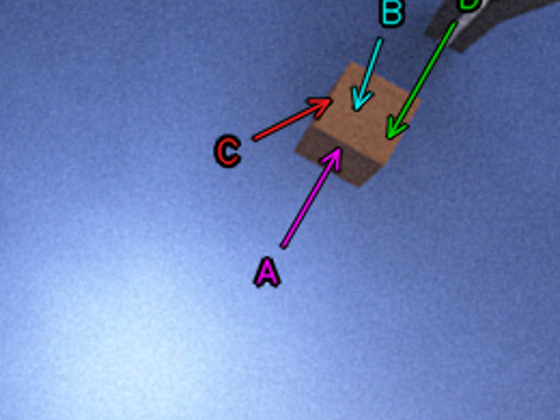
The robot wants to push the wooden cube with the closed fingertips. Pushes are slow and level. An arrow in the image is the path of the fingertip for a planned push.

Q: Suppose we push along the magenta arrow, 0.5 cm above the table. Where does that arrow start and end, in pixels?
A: From [283, 245] to [338, 150]

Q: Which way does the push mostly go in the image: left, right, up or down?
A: up

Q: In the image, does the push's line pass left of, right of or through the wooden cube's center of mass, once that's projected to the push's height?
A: Through it

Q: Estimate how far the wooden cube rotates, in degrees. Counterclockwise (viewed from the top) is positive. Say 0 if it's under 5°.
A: 0
